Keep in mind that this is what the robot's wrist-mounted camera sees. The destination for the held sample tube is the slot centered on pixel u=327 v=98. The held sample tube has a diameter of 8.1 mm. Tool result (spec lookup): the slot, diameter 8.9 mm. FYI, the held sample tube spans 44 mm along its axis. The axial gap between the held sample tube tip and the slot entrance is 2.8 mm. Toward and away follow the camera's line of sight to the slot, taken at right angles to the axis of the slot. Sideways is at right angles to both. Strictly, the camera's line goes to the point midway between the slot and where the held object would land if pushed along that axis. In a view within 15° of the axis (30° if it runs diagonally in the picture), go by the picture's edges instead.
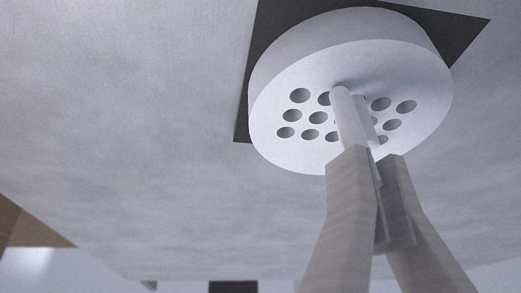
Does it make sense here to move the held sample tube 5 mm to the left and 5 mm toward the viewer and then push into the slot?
No. That move goes the wrong way. Move the held sample tube 5 mm to the left and 5 mm away from the viewer. Then guide it straight in.
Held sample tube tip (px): (338, 92)
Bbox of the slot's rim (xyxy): [317, 91, 338, 106]
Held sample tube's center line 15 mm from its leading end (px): (347, 119)
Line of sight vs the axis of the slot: 46.7°
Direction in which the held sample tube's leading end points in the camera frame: [-0.06, -0.78, 0.62]
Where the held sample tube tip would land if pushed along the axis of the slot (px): (336, 88)
